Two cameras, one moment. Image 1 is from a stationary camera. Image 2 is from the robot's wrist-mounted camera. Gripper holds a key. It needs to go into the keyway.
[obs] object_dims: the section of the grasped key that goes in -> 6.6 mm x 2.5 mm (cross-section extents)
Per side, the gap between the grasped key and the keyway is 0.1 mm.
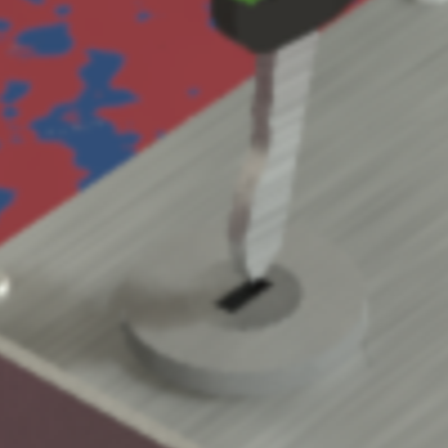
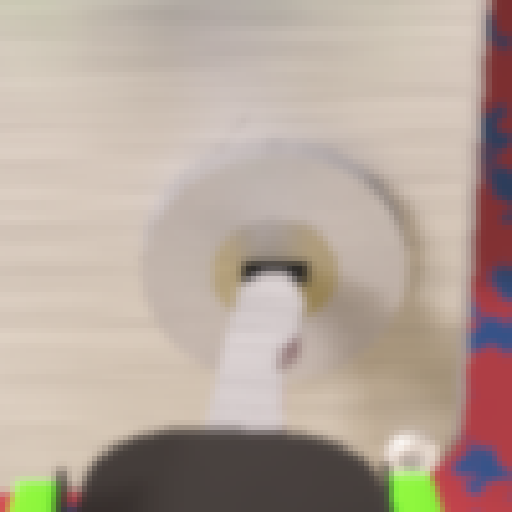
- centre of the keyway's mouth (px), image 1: [243, 294]
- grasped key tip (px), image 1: [248, 272]
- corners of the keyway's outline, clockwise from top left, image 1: [212, 304], [255, 274], [274, 284], [232, 314]
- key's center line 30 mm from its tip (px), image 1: [288, 36]
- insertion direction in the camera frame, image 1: [0.02, 0.77, 0.63]
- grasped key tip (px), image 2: [276, 284]
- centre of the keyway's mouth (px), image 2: [274, 273]
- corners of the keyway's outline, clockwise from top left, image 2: [240, 262], [309, 260], [309, 284], [240, 285]
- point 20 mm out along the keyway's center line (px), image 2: [282, 389]
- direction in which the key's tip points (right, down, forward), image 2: [0.14, -0.47, 0.87]
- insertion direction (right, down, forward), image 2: [0.01, -0.56, 0.83]
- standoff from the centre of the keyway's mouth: 3.3 mm
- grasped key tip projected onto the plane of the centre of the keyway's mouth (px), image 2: [275, 266]
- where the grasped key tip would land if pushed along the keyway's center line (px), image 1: [249, 297]
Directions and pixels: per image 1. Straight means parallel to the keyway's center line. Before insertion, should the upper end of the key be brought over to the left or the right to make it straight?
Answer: left
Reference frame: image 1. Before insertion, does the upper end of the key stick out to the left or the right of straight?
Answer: right
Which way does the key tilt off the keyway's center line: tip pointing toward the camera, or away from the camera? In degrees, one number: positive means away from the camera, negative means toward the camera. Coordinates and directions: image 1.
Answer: -1.5
